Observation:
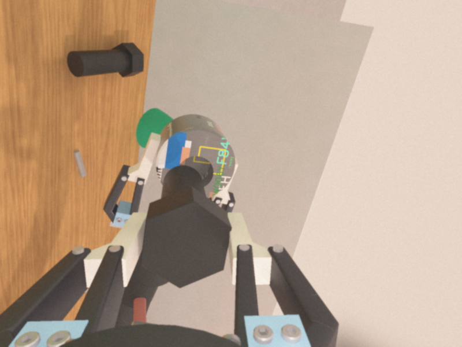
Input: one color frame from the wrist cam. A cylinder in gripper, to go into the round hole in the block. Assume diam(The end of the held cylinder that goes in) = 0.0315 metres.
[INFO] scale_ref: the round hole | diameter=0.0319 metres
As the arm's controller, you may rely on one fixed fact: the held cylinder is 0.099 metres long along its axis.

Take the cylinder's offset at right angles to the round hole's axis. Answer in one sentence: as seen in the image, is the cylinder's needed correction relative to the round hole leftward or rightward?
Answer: Its needed correction is rightward.
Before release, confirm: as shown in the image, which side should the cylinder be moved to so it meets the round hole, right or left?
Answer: Right
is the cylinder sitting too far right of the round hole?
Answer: no
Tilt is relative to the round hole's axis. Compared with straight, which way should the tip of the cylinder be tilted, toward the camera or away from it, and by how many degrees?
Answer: Toward the camera, 8°
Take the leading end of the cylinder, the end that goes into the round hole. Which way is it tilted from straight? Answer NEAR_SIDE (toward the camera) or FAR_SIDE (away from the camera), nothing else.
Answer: FAR_SIDE
